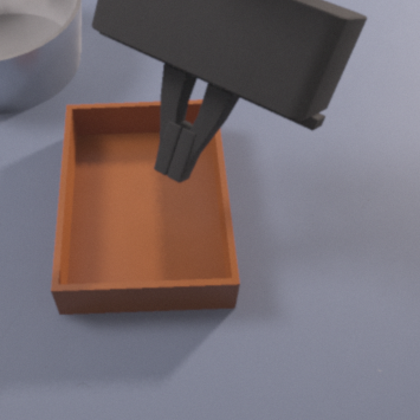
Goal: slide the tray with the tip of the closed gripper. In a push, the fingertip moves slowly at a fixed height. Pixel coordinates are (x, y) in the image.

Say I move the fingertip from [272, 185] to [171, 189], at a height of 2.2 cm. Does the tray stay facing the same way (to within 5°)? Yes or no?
Yes
